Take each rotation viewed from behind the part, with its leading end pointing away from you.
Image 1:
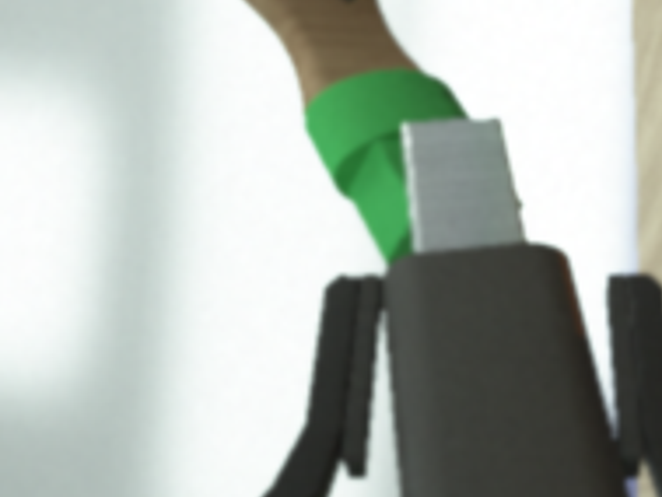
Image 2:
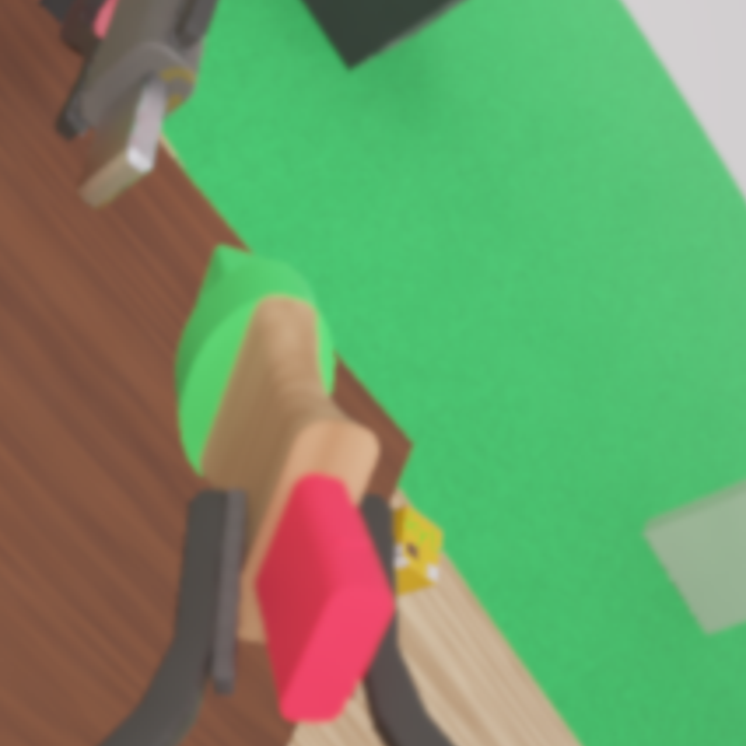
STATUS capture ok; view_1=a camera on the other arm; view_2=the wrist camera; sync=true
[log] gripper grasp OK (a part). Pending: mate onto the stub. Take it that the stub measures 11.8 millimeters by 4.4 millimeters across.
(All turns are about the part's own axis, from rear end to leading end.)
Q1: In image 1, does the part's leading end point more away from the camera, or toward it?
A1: toward

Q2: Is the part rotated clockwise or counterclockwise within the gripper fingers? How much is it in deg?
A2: clockwise, 18°
